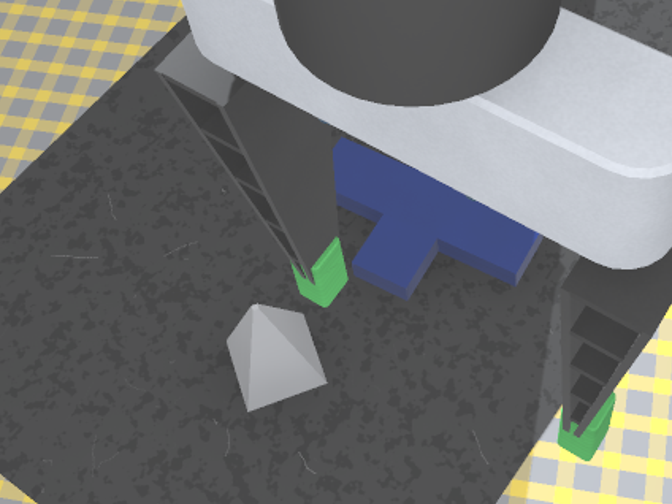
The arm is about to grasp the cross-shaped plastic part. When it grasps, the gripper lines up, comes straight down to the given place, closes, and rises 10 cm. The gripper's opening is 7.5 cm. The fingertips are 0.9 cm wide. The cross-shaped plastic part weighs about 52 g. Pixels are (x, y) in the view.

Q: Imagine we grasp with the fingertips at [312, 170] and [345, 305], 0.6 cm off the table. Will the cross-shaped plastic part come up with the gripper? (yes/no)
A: no
